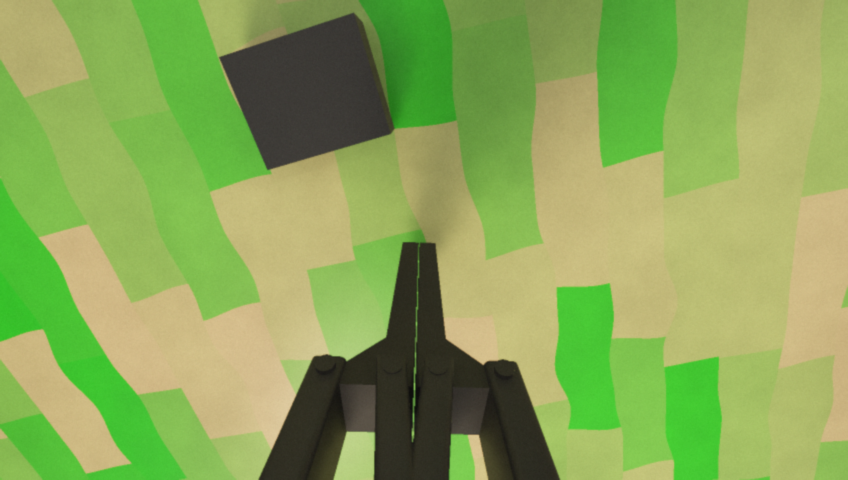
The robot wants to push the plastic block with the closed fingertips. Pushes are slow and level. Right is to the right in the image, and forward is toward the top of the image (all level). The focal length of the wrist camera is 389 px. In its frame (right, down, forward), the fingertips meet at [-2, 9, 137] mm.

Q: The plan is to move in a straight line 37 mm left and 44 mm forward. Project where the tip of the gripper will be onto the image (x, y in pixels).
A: [299, 137]

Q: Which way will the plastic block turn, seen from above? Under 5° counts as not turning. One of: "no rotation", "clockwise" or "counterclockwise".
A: clockwise
